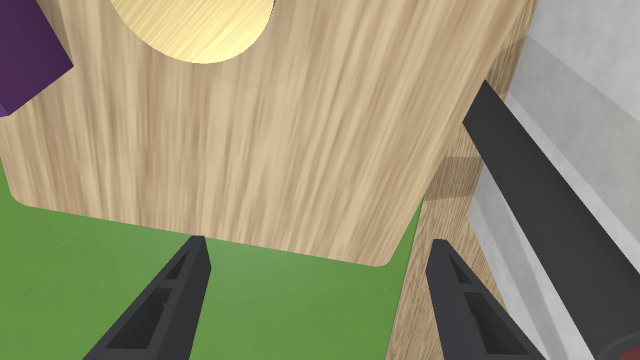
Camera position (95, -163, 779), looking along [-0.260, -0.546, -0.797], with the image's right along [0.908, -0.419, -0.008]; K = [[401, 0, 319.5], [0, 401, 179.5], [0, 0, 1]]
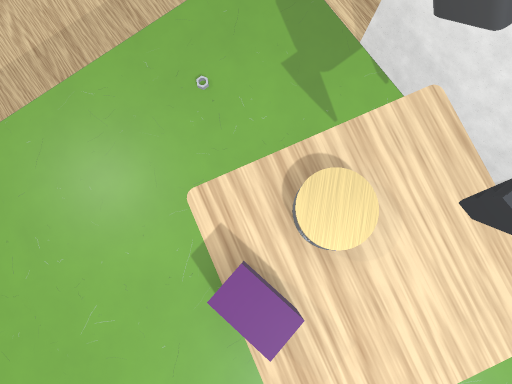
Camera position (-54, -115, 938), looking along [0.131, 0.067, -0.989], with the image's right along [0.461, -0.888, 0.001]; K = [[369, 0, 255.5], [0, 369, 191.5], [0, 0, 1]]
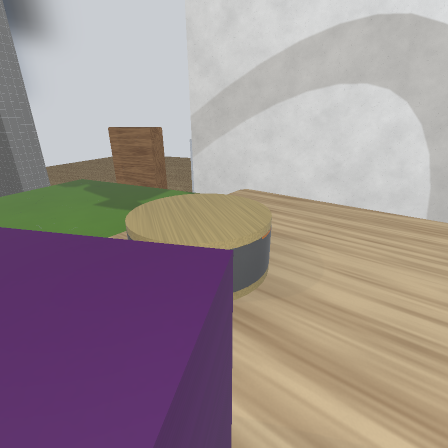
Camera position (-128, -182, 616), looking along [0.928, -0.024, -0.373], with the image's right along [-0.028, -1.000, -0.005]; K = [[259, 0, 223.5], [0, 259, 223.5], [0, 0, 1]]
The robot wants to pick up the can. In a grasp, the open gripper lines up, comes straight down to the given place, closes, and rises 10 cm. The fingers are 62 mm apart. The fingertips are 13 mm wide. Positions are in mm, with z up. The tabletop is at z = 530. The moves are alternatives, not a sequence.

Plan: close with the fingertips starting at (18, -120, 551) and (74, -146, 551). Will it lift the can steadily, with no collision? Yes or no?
No

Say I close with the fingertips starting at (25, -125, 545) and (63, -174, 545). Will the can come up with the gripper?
No.
